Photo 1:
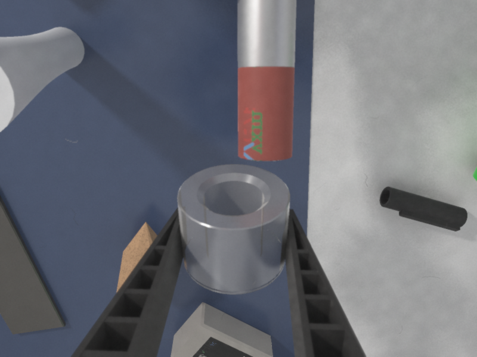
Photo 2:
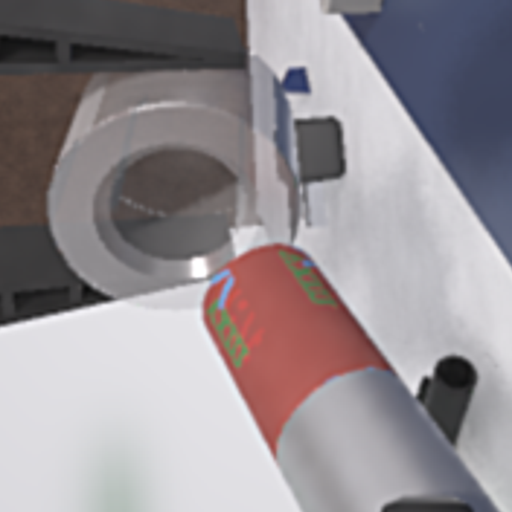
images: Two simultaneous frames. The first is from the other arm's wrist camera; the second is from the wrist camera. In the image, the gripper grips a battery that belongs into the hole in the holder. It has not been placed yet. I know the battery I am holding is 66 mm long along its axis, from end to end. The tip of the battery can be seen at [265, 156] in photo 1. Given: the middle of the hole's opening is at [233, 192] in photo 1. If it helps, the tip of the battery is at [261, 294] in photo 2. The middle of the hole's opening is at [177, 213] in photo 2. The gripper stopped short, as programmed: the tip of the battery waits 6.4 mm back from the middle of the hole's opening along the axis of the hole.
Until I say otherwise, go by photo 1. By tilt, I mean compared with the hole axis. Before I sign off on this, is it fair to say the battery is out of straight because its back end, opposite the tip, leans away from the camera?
Yes

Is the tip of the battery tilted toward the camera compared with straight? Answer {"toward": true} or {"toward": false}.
{"toward": true}

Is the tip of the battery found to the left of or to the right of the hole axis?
Right

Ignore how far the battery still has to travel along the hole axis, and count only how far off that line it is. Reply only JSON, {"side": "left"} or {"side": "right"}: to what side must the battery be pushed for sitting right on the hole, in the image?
{"side": "left"}

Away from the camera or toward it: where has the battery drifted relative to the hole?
Away from it

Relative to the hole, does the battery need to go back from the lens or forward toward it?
Forward toward the lens, 12.5 mm.
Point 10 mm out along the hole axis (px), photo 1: [233, 166]
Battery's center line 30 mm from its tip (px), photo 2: [348, 434]
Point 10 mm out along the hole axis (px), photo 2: [172, 253]
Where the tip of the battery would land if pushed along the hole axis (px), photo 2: [260, 269]
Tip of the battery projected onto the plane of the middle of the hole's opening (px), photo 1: [264, 172]

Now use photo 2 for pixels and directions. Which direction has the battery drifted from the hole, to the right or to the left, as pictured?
It has drifted to the right.
